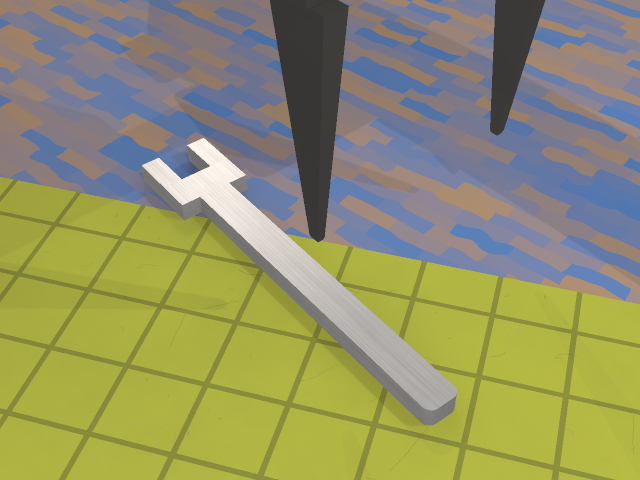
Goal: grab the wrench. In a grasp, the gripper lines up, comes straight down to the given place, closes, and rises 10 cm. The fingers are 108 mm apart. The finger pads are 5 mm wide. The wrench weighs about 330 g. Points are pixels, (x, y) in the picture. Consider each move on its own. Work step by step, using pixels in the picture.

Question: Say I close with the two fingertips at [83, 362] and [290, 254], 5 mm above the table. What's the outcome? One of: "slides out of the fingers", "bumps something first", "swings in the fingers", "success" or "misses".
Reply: Way in: a finger hits the wrench at [288, 245].
Answer: bumps something first

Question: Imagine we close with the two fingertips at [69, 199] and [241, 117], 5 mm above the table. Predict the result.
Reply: Way in: clear.
Between the pads: nothing. They close 3 mm to the side of it.
Answer: The fingers miss it, and close on air.

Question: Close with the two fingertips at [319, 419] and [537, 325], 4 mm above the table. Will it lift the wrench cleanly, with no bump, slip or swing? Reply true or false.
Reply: Way in: clear.
The fingers overlap it by 6 mm from their tips.
Width at the pads: 18 mm
Once gripped, the pads press on it about 15° from head-on.
Weight: about 330 g
Center of mass: [278, 256], 93 mm horizontally from the middle of where it's gripped
That's more twist than the pads can resist.
Answer: false

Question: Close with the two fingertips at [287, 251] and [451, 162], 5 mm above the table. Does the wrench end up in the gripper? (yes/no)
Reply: Way in: a finger hits the wrench at [290, 246].
Answer: no

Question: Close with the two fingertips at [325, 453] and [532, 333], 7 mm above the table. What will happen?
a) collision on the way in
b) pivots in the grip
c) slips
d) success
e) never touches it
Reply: Way in: clear.
The fingers overlap it by 3 mm from their tips.
Width at the pads: 16 mm
Once gripped, the pads press on it about 5° from head-on.
Weight: about 330 g
Center of mass: [278, 256], 104 mm horizontally from the middle of where it's gripped
That's more twist than the pads can resist.
Answer: b

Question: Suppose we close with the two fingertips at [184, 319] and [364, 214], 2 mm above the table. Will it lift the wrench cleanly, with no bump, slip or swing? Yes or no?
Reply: Way in: clear.
The fingers overlap it by 8 mm from their tips.
Width at the pads: 16 mm
Once gripped, the pads press on it head-on.
Weight: about 330 g
Center of mass: [278, 256], 2 mm horizontally from the middle of where it's gripped
The pads can hold that.
Answer: Yes
